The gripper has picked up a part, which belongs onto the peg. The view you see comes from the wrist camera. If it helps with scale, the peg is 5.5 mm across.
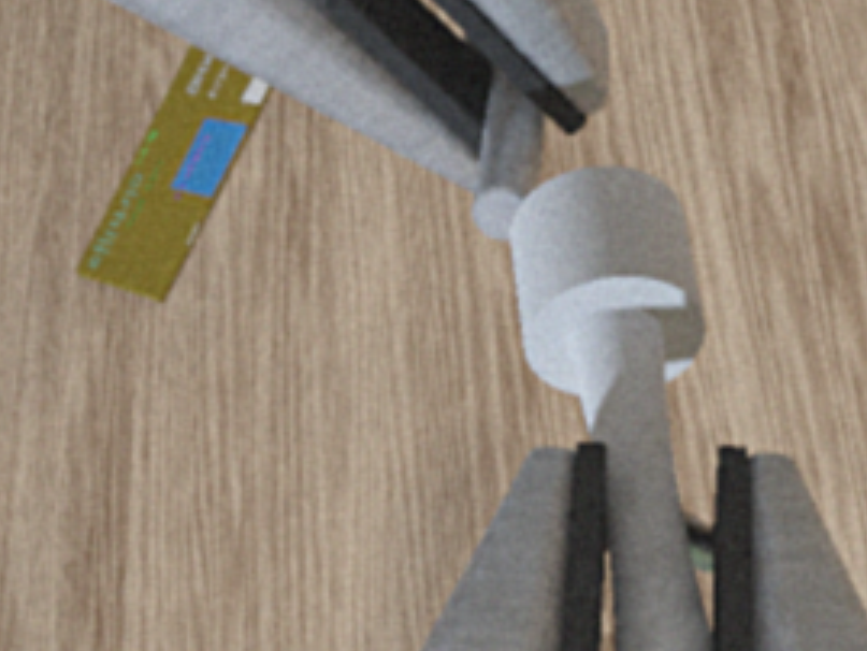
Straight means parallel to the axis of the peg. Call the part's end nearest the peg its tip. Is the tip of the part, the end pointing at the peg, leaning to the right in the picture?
No
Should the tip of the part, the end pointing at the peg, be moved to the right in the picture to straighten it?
Yes
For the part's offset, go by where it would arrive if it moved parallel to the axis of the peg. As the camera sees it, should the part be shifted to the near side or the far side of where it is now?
the far side
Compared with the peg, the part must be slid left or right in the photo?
Left
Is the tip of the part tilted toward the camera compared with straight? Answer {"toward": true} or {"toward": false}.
{"toward": true}
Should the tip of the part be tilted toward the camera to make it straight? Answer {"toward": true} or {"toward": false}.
{"toward": false}
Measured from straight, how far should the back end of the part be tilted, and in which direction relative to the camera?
12°, toward the camera
